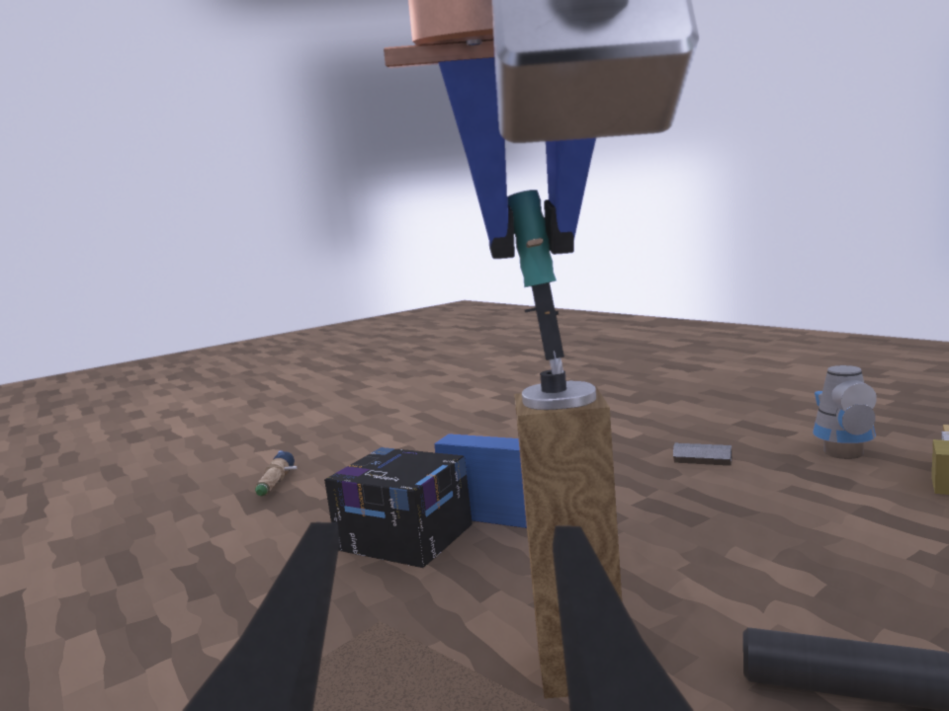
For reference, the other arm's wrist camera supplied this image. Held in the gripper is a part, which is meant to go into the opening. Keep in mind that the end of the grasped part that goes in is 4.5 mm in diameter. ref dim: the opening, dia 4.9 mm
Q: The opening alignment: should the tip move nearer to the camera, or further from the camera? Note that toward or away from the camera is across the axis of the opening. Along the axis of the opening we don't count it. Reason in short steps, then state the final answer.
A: Tip at x=557, y=373, opening at x=552, y=372
Gap along the axis ≈ 0.5 mm
Pushed straight in, it lands at x=558, y=374
Its miss has a component of 2.5 px nearer to the camera
Scale that way ≈ 0.62 px/mm
Offset = 2.5 / 0.62 = 4.0 mm
So: further

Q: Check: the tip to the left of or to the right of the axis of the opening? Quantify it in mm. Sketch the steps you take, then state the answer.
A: Tip at x=557, y=373, opening at x=552, y=372
Gap along the axis ≈ 0.5 mm
Pushed straight in, it lands at x=558, y=374
Its miss has a component of 5.2 px to the right
Scale that way ≈ 2.59 px/mm
Offset = 5.2 / 2.59 = 2.0 mm
So: 2.0 mm right

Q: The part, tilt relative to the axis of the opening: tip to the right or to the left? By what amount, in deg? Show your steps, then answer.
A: Tip at x=557, y=373
50 mm back along its center line: x=532, y=245
If it were straight, that would be at x=547, y=242
The difference has a component of 15.1 px to the left
At about 2.68 px/mm, that's 15.1 / 2.68 = 5.6 mm
Its top leans asin(5.6 / 50) = 6° that way, so its tip points to the right
So: 6° right

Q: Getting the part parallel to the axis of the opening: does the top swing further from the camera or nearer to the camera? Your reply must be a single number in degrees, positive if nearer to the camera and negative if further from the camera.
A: +8
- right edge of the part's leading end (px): x=563, y=372
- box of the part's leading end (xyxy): [552, 372, 563, 374]
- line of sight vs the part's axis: 84°
